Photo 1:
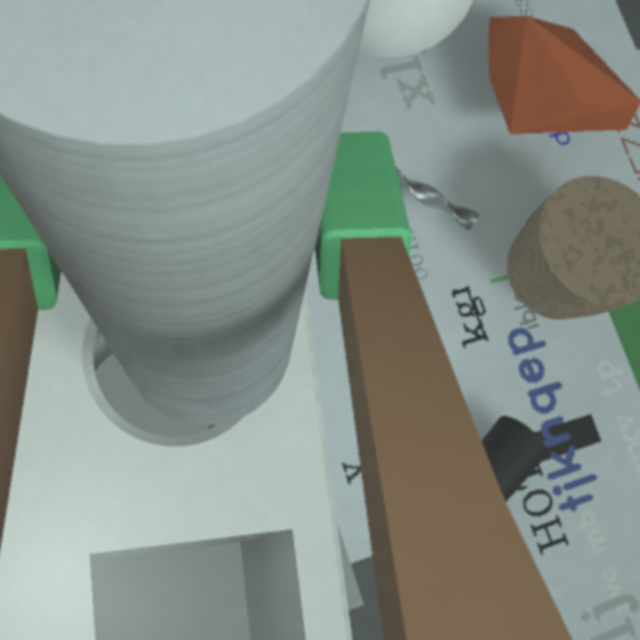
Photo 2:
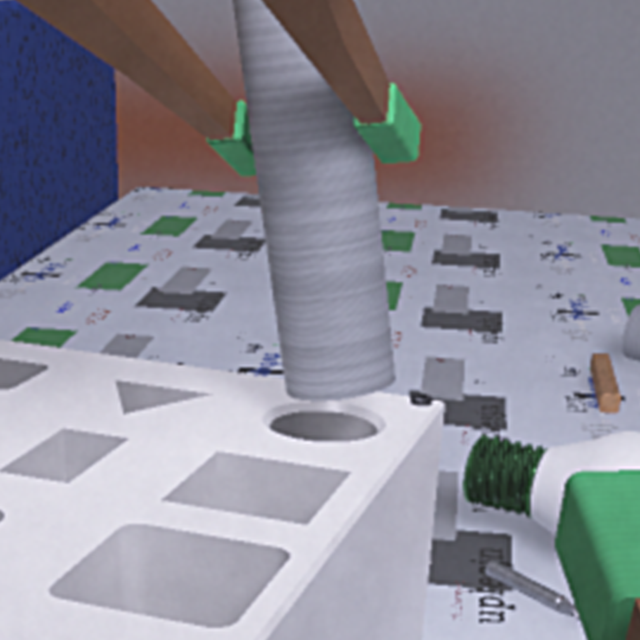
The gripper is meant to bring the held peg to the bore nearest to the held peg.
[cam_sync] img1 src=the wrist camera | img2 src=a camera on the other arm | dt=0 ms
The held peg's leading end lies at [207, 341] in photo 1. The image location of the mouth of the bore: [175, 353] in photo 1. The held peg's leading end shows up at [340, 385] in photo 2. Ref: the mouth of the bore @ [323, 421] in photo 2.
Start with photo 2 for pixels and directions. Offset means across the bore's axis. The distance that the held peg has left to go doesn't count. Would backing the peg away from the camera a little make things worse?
No

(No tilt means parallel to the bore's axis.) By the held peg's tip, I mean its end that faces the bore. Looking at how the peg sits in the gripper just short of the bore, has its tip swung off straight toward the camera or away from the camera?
Its tip has swung 3° toward the camera.

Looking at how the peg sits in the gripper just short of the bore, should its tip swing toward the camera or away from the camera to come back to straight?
Its tip should swing 3° away from the camera.

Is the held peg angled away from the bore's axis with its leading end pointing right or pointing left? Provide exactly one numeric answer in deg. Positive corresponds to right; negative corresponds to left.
10

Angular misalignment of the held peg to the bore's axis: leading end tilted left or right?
Right
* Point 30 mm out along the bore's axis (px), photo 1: [197, 311]
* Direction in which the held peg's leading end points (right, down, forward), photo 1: [-0.05, 0.27, 0.96]
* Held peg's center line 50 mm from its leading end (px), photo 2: [316, 182]
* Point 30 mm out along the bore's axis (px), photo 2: [329, 307]
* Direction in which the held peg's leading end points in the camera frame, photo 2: [0.13, 0.89, 0.43]
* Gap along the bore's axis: 10 mm
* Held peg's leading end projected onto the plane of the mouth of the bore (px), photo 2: [338, 423]
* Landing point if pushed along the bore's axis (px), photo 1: [199, 354]
